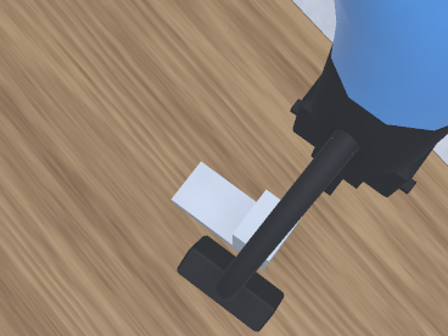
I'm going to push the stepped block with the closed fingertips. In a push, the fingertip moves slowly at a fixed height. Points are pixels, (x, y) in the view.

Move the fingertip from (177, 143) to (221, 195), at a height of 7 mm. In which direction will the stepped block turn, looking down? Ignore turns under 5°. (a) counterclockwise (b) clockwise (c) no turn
c
